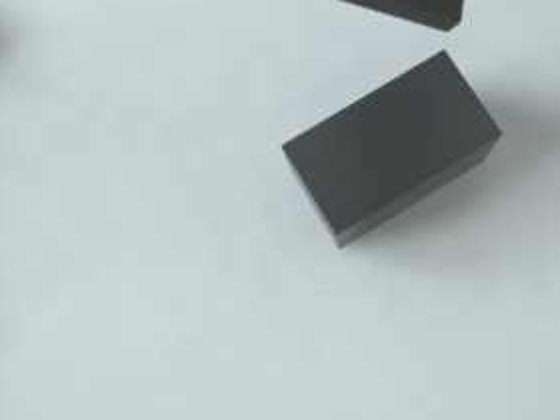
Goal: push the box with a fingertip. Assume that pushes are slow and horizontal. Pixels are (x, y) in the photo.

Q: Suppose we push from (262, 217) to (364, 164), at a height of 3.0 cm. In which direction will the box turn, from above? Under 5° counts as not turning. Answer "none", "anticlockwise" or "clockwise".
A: none
